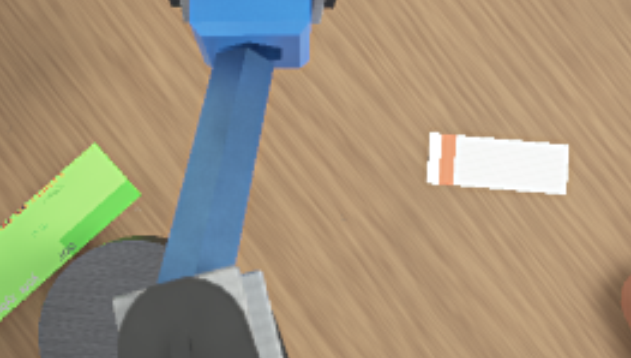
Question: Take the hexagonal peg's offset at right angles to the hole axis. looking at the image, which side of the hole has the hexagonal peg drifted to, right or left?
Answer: left

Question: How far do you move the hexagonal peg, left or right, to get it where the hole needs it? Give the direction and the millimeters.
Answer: 1.5 mm right

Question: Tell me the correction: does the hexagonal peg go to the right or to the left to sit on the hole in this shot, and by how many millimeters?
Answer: To the right, 1.5 millimeters

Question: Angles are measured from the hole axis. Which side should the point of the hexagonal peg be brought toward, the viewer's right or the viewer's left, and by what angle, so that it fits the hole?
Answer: The viewer's left, 9°

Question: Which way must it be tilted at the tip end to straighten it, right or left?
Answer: left

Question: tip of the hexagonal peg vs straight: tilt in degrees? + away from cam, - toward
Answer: +24°

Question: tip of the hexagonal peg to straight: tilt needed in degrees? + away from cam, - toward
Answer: -24°

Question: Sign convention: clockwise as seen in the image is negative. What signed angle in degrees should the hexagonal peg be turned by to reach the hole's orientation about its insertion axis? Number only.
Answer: 7

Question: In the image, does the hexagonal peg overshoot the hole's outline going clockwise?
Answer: Yes.
